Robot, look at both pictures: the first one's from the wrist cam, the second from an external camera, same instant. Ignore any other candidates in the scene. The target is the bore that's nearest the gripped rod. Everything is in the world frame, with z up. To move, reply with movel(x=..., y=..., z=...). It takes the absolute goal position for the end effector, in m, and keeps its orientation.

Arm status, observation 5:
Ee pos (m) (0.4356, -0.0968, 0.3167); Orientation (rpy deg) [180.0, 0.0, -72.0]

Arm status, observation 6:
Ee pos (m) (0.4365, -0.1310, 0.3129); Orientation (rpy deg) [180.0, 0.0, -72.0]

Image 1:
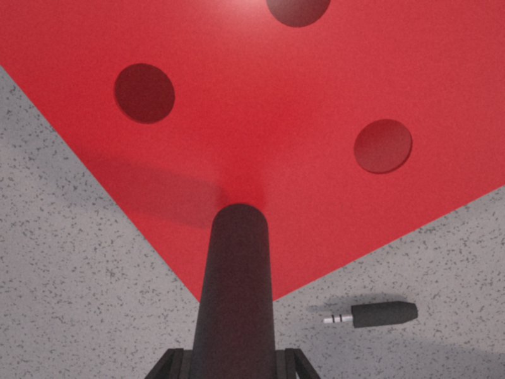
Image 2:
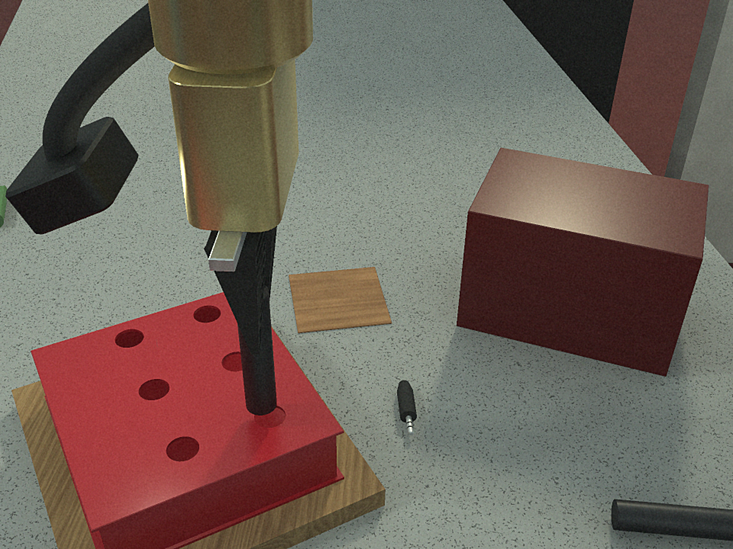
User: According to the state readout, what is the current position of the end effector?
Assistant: (0.4365, -0.1310, 0.3129)
